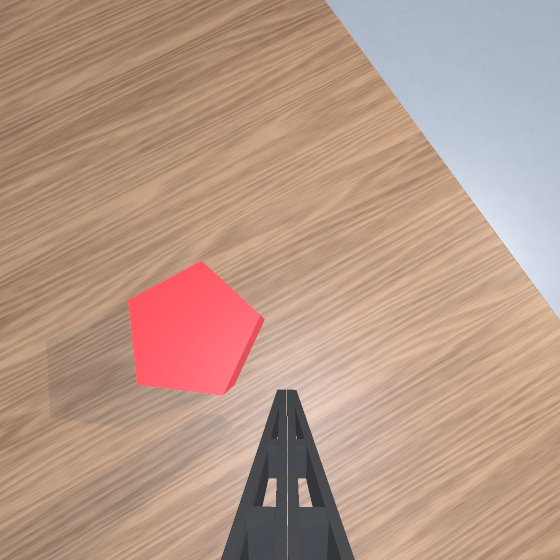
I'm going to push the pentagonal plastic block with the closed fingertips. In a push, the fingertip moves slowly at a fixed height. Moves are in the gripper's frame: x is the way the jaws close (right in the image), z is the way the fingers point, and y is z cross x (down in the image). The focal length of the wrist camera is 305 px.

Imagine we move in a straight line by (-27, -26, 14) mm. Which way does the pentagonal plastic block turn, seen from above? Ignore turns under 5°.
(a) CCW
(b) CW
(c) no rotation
a

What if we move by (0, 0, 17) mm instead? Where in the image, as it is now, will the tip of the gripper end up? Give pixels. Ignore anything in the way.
(286, 375)

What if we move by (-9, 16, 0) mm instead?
(266, 429)

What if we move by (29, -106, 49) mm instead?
(347, 135)

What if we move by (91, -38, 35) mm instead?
(475, 283)

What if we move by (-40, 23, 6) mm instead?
(198, 432)
